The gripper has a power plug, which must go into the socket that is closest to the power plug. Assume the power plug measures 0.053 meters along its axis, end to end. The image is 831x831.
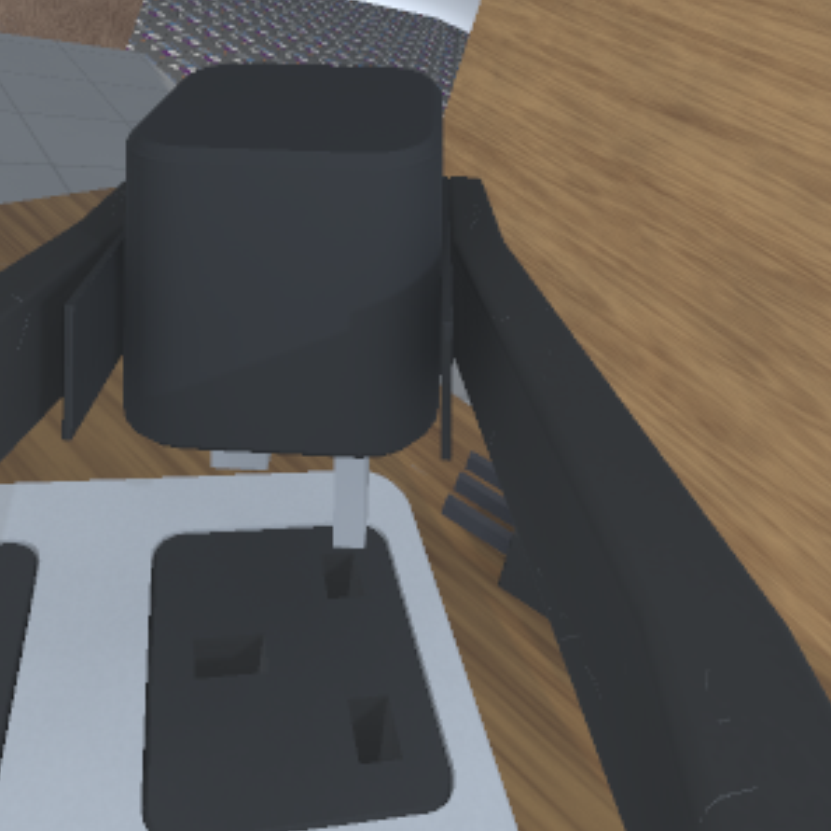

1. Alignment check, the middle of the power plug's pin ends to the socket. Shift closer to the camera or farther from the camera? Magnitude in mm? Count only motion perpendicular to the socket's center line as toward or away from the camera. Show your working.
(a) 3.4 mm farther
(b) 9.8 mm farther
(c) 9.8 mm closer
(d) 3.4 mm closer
Tip at (293, 464), socket at (287, 650)
Gap along the axis ≈ 17.1 mm
Pushed straight in, it lands at (276, 583)
Its miss has a component of 64.3 px farther from the camera
Scale that way ≈ 6.54 px/mm
Offset = 64.3 / 6.54 = 9.8 mm
Final answer: c
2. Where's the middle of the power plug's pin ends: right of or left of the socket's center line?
Left
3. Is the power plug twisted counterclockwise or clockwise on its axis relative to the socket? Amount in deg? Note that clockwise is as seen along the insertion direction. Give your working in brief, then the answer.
Across its tip, its midline runs from (215, 460) to (372, 468)
Matched to the socket, that would run from (212, 477) to (371, 451)
So it's rolled about 17° clockwise
Final answer: Clockwise, 17°
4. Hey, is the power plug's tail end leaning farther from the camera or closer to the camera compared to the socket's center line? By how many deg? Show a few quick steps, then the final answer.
If it were straight, the power plug would be seen about 54° from end-on
It's seen about 53° from end-on
Its tail end leans 54 - 53 = 1° closer to the camera, so its tip points farther from the camera
Final answer: Closer, 1°
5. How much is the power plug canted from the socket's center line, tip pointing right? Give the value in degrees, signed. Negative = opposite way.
7
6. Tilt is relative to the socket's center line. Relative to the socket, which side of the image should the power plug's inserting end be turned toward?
Left
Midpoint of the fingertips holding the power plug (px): (308, 219)
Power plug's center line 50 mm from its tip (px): (298, 120)
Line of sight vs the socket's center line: 47°
